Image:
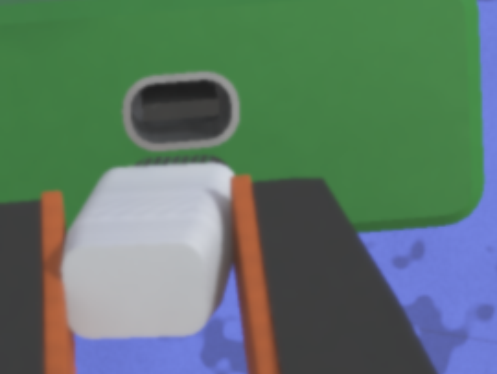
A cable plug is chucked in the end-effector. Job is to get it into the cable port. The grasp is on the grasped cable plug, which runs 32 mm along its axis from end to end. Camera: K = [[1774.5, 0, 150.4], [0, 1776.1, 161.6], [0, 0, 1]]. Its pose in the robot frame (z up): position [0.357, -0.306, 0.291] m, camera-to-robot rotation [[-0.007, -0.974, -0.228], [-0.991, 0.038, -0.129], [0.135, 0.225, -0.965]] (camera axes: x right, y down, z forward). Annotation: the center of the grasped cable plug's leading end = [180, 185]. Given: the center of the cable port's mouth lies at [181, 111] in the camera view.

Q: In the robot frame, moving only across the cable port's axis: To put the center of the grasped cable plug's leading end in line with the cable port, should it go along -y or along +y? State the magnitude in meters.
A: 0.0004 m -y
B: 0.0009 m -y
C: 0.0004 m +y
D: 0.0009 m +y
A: B
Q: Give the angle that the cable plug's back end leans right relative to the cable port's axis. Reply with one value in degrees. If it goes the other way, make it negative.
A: -9.0
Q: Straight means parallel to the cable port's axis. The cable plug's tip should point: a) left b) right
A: a
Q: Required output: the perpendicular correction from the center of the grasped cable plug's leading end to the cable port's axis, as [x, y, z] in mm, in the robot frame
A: [3.0, -0.9, 0.1]
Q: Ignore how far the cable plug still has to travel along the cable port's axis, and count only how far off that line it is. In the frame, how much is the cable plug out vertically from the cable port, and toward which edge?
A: 3.0 mm, toward the bottom edge
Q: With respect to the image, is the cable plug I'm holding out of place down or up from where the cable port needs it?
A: down
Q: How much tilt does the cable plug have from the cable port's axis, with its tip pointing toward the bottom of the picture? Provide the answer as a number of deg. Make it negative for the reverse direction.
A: -1.0
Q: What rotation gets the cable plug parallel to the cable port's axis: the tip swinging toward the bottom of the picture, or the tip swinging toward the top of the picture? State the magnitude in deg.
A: 1.0 degrees down
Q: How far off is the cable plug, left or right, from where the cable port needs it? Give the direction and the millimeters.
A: 0.9 mm left
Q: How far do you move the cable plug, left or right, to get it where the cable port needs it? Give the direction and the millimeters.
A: 0.9 mm right
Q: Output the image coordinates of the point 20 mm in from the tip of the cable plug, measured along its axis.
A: [154, 246]
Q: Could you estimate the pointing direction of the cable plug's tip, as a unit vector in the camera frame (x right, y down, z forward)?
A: [0.13, -0.25, 0.96]
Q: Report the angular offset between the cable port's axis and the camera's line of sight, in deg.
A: 12.2
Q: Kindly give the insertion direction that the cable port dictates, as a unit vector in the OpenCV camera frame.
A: [-0.02, -0.24, 0.97]
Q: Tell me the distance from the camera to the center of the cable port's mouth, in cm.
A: 19.4 cm
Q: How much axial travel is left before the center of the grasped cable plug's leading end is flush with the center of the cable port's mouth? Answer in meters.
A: Hard to tell when looking along the axis: about 0.0110 to 0.0320 m. A side view would settle it.
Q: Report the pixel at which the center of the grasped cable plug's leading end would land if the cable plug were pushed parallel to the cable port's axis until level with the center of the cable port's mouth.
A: [173, 138]
